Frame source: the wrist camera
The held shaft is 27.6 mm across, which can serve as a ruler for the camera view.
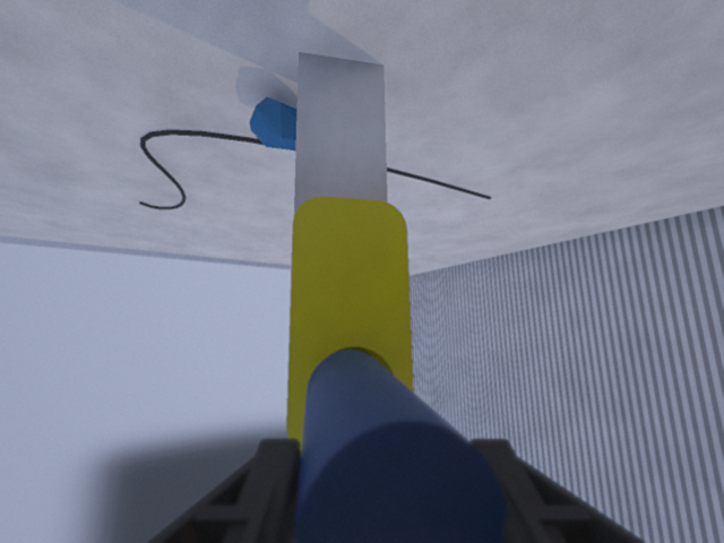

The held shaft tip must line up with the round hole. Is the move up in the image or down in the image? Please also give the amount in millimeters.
0.3 mm down
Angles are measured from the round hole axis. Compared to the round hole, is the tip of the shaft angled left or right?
Right.
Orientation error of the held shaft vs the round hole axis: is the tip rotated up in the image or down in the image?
Up
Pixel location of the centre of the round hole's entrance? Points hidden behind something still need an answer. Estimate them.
[354, 392]
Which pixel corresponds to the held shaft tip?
[348, 392]
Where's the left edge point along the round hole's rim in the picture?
[309, 394]
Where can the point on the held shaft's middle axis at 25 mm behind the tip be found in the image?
[360, 422]
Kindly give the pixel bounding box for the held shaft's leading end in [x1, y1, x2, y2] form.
[306, 350, 389, 436]
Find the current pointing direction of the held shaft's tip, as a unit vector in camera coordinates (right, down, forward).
[-0.15, 0.10, 0.98]
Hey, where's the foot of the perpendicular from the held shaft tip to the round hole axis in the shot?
[355, 393]
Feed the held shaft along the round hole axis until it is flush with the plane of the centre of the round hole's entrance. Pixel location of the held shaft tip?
[348, 391]
